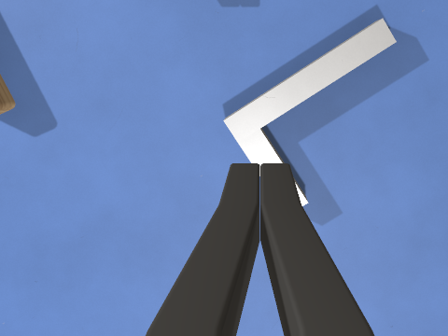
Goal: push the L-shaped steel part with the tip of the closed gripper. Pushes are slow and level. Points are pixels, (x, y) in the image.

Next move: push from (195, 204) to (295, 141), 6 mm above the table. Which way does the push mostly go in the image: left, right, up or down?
right

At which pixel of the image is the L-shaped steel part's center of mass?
(295, 111)

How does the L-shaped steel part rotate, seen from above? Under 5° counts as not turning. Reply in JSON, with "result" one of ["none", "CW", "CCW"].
{"result": "CCW"}
